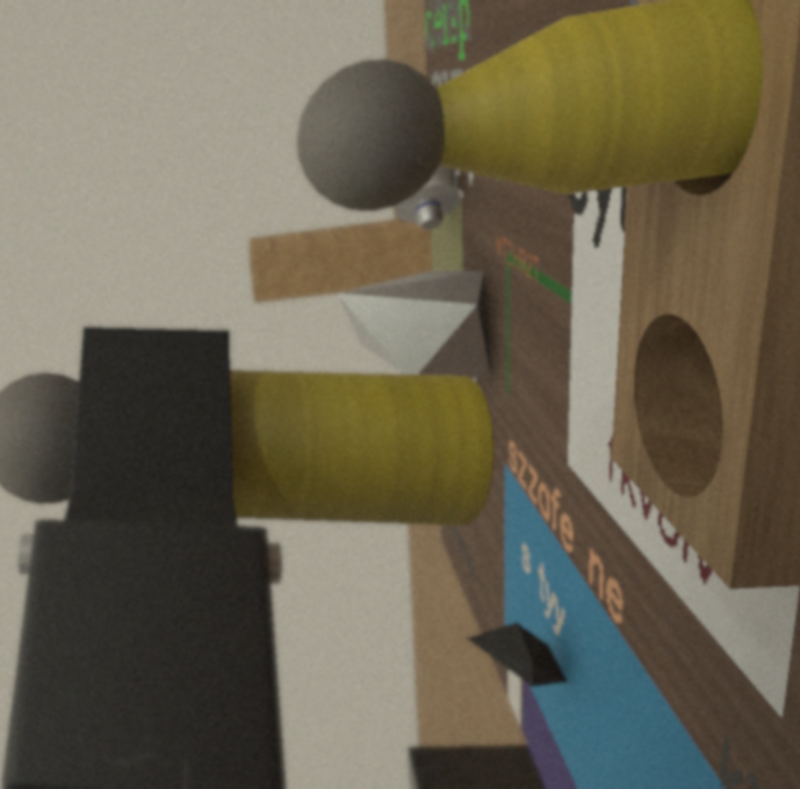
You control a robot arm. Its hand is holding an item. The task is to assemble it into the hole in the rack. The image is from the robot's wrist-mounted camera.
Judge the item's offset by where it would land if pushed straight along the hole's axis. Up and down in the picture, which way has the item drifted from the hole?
Down

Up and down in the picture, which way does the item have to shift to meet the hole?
Up

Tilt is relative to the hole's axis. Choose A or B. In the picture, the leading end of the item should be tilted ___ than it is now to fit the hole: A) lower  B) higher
B

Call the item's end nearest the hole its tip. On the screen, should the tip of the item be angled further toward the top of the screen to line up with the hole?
Yes

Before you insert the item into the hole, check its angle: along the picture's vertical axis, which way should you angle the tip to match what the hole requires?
Up

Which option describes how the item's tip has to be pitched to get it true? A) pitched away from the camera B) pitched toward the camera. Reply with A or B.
B

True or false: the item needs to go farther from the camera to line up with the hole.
True

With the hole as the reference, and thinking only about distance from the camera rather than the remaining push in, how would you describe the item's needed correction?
Further from the camera
